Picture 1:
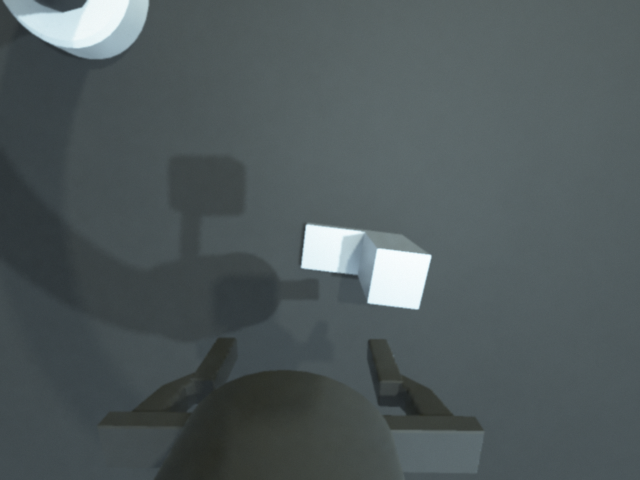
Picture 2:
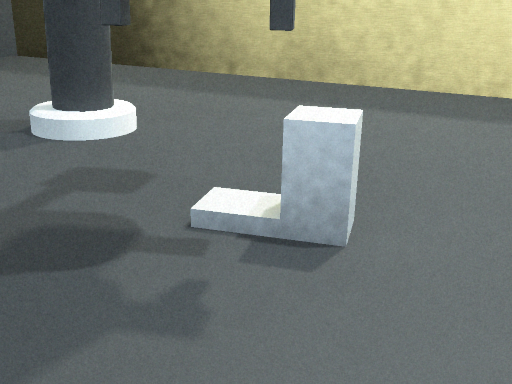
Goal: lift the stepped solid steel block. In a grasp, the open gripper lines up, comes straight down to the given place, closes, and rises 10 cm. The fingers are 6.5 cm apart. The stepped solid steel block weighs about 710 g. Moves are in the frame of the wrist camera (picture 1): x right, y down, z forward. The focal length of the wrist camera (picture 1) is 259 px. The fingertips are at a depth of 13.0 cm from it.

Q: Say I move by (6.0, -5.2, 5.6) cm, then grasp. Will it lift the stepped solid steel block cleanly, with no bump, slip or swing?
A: Yes.
